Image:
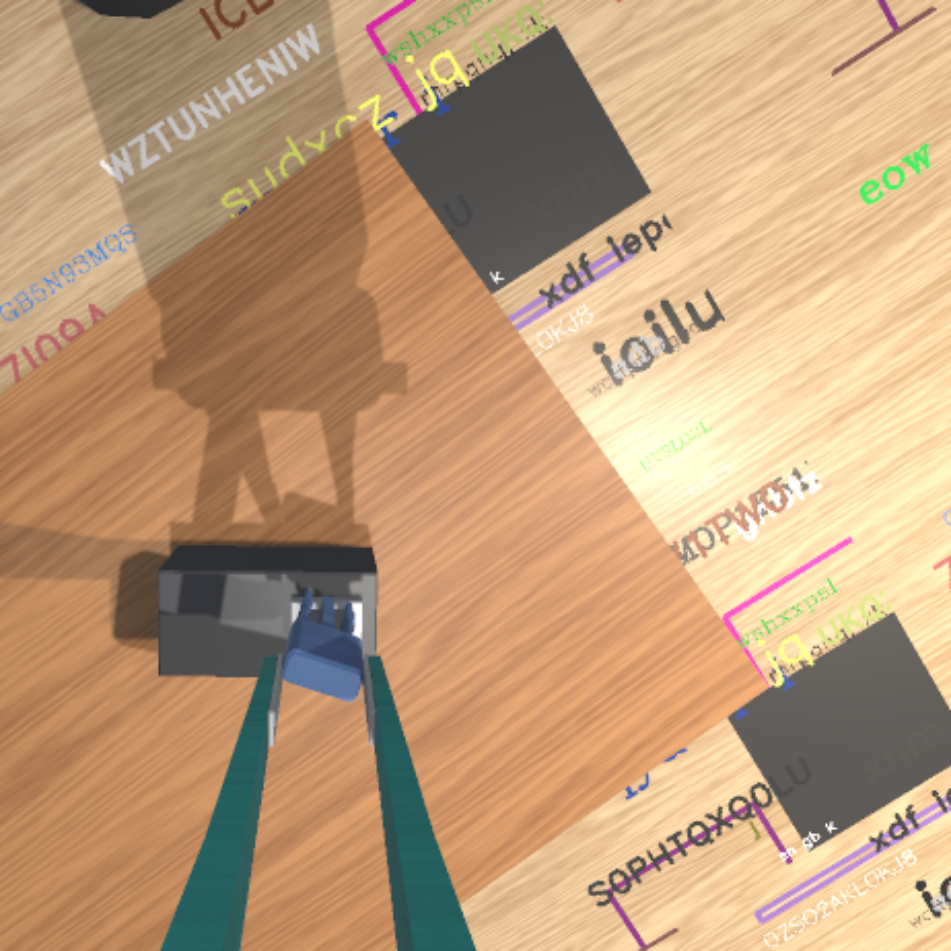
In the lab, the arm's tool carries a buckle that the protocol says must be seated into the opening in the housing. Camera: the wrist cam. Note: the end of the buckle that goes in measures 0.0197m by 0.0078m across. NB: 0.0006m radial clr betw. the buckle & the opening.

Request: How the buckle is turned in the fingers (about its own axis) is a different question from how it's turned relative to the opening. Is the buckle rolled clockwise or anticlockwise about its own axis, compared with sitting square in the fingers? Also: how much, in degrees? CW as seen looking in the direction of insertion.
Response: clockwise, 18 deg

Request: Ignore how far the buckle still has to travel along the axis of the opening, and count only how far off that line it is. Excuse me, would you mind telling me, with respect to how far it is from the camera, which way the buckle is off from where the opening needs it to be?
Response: Too near the camera

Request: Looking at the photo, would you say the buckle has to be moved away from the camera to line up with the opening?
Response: Yes

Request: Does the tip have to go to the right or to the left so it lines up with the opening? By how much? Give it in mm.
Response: 0 mm

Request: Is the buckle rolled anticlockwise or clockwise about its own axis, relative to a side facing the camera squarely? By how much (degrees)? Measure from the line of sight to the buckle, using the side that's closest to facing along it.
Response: clockwise, 16 deg

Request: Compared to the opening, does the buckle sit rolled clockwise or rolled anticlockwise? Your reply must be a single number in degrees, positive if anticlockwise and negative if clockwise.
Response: -18
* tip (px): (326, 605)
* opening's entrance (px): (326, 621)
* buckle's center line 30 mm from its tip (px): (323, 658)
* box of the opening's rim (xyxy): [298, 609, 355, 633]
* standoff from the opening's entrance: 0 mm
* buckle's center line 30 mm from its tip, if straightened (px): (325, 653)
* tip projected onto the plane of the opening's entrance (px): (326, 605)
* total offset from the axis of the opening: 6 mm
